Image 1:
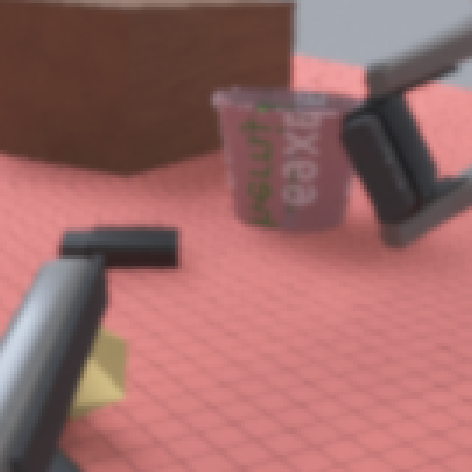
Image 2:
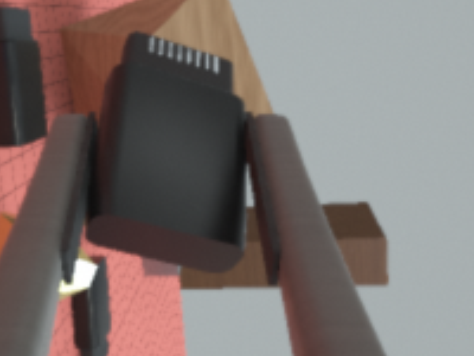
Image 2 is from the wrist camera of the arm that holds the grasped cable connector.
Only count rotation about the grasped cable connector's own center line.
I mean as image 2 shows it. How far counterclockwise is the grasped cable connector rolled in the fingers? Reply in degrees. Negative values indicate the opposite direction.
-21
